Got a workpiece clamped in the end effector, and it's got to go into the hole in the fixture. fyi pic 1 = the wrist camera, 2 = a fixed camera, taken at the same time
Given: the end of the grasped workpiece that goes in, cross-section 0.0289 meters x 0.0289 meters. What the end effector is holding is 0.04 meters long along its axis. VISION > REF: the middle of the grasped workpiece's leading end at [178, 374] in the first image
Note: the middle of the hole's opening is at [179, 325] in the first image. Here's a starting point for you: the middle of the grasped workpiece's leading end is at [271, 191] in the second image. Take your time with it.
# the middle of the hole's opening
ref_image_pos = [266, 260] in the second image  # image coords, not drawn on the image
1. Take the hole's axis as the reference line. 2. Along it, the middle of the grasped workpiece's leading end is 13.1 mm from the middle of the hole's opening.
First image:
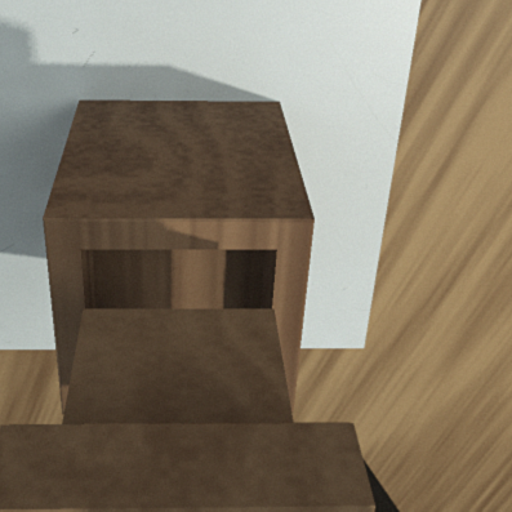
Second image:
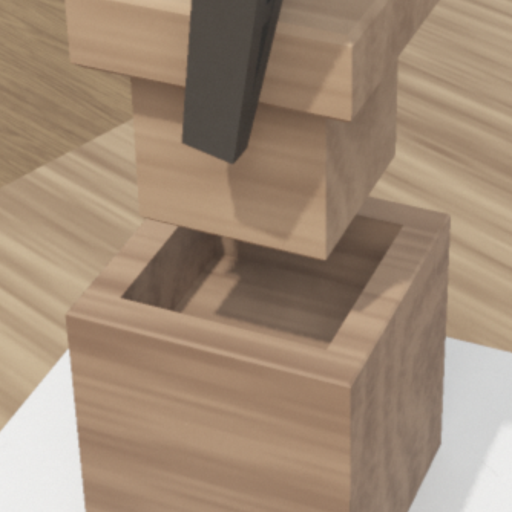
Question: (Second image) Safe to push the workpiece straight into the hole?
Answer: Yes. It's lined up and straight, so guide it straight in.
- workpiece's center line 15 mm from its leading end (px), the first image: [178, 449]
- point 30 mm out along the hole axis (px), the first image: [178, 466]
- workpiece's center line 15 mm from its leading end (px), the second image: [269, 105]
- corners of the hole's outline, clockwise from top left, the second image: [213, 182], [403, 225], [326, 350], [119, 298]
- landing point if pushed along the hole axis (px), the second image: [272, 261]
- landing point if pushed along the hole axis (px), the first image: [178, 320]

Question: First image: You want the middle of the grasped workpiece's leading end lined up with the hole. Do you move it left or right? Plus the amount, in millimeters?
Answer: 0.0 mm
